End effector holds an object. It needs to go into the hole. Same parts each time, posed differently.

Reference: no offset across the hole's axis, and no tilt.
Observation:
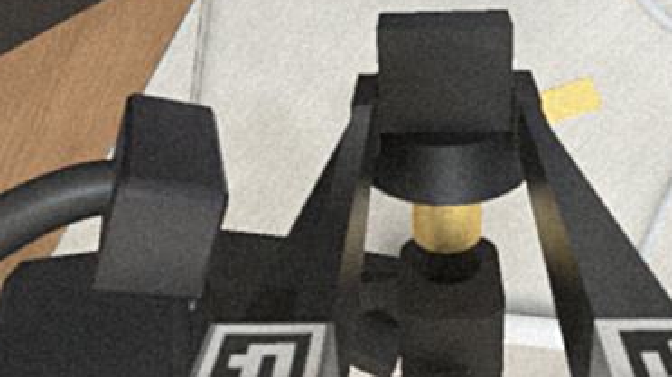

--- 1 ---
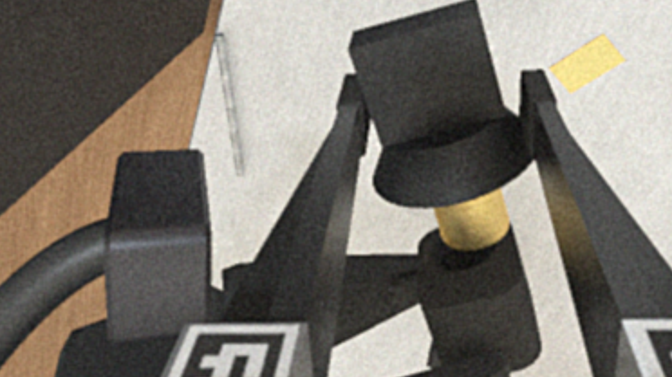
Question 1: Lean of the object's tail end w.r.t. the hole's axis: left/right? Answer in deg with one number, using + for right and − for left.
0
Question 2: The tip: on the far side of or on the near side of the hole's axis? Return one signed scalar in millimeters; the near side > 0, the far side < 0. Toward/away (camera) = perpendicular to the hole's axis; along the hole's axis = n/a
3
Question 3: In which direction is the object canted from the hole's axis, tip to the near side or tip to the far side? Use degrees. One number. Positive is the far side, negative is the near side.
0
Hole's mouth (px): (463, 248)
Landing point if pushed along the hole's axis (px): (482, 248)

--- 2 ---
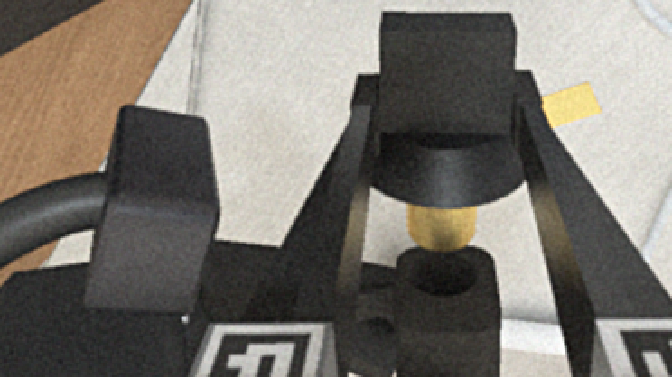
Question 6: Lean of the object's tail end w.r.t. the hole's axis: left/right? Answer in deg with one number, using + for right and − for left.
2
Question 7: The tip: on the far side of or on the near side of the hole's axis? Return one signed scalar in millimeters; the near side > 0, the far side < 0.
-5
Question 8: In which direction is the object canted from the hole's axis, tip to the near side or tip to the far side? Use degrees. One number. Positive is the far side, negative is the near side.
2
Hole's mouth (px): (443, 273)
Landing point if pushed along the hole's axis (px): (441, 263)

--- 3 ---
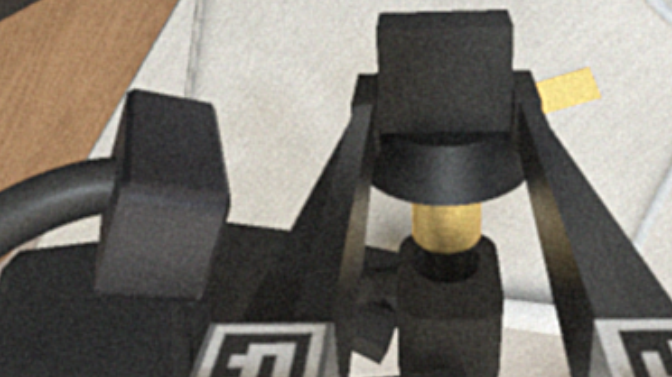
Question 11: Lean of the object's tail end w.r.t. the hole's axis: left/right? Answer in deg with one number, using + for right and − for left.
-1
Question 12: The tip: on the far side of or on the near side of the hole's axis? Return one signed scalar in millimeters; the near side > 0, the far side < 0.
0
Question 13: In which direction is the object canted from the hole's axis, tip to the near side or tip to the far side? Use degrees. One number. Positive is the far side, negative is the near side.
-2
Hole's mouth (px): (446, 260)
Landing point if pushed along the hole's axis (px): (446, 260)

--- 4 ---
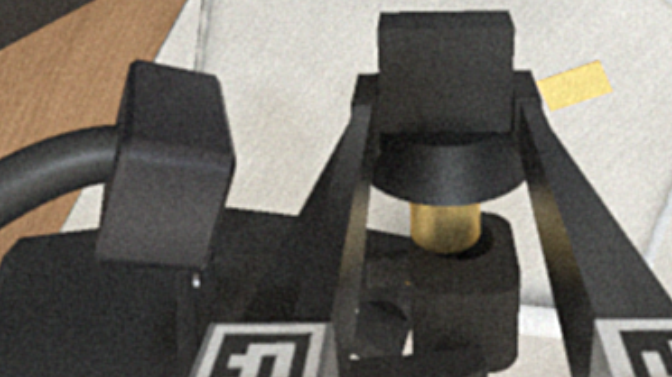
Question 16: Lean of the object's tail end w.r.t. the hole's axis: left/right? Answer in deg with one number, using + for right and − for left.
1
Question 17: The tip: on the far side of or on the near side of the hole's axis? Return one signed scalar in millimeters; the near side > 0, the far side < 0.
-3
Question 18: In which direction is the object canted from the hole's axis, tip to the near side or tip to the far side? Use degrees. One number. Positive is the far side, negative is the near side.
0
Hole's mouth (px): (459, 238)
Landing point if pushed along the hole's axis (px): (444, 233)

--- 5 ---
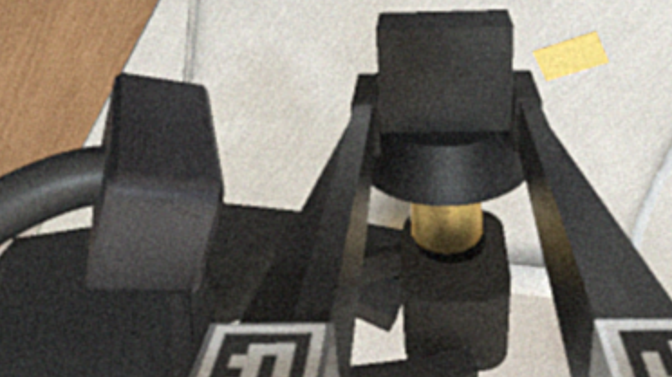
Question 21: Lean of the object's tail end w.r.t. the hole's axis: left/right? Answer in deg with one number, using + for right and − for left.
0
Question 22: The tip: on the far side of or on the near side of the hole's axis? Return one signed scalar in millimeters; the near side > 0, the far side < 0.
-2
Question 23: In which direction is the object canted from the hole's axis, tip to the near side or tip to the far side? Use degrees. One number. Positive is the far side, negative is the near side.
-5
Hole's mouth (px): (451, 239)
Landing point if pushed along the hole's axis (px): (446, 235)

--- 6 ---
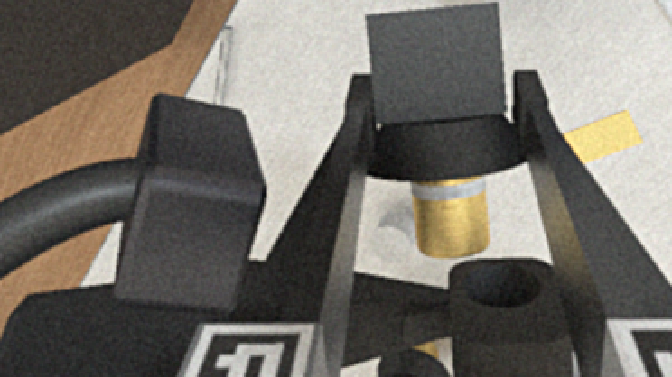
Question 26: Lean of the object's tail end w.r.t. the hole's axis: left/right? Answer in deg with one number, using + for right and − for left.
-3
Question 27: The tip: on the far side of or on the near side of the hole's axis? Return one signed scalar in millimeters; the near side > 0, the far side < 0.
-7
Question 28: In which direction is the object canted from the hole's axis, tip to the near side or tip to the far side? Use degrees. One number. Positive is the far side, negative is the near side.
-10
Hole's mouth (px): (502, 285)
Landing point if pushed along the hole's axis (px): (454, 270)

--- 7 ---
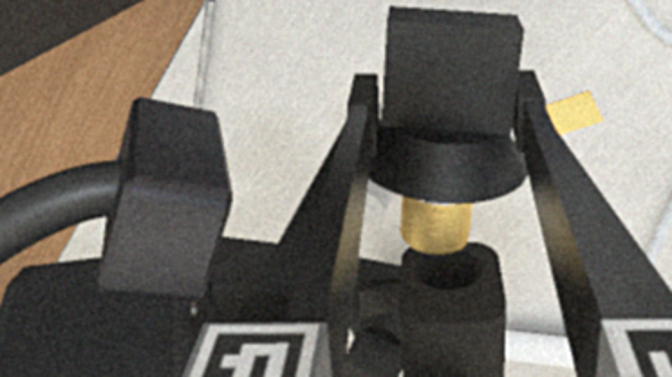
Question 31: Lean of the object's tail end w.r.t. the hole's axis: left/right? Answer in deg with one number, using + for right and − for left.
6
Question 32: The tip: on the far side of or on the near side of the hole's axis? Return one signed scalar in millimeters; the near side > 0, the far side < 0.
2
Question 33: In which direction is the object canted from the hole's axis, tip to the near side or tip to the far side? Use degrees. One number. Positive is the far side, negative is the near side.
0
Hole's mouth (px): (448, 268)
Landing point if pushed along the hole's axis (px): (435, 272)
